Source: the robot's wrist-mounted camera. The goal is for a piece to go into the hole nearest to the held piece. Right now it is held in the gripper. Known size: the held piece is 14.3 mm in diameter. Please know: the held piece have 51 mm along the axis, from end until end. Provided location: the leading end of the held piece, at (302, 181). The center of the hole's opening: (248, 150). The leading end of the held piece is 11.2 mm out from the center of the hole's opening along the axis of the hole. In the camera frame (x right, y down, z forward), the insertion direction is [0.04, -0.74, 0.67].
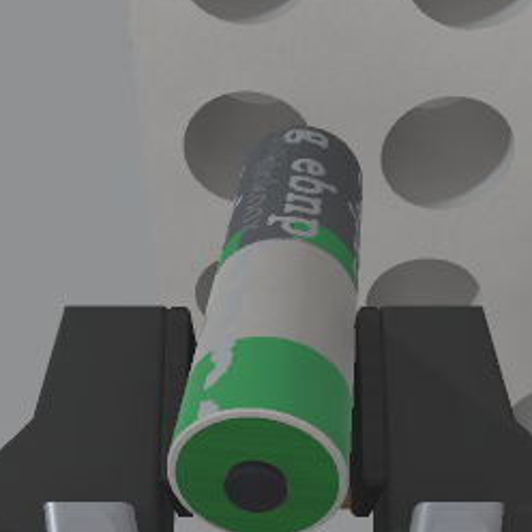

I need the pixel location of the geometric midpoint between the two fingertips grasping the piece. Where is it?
(273, 334)
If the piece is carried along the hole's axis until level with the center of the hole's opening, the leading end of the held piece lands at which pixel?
(304, 129)
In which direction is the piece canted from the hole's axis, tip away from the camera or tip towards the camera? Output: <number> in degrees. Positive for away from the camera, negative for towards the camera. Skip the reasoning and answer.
8.1
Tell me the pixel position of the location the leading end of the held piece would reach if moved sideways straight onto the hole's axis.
(243, 203)
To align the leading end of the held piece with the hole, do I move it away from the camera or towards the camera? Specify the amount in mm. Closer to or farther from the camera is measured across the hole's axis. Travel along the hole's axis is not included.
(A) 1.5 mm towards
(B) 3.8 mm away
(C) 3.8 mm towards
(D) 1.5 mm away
B
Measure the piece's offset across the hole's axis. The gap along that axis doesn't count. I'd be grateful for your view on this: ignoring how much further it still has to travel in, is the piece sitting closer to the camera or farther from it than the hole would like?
closer
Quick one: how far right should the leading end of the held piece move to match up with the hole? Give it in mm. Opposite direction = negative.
-6.8
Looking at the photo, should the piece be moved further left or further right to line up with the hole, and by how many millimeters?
Further left, 6.8 mm
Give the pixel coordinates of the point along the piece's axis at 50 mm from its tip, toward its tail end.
(256, 481)
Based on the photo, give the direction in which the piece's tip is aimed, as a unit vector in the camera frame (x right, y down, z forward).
[0.09, -0.64, 0.76]
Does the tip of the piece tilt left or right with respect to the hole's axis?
right
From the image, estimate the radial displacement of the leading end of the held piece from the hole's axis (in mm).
7.8 mm
